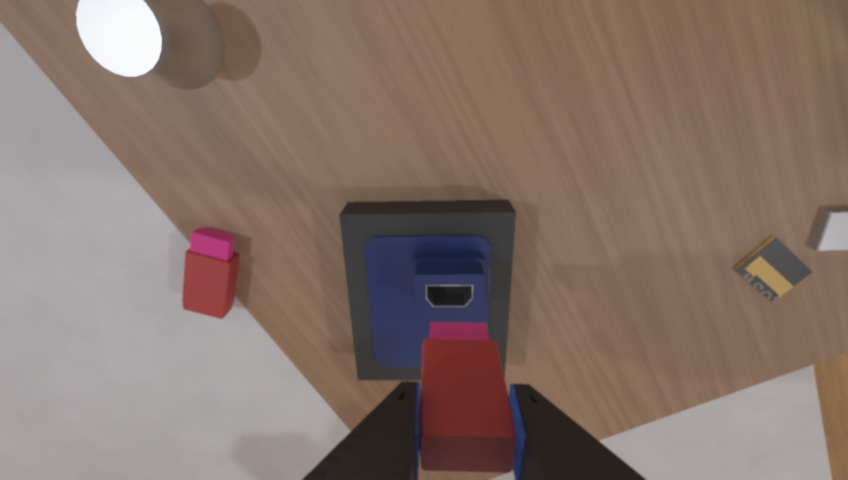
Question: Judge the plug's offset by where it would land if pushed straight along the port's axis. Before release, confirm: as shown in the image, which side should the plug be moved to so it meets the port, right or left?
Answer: Left
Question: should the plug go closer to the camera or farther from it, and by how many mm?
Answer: farther from the camera, 6.6 mm
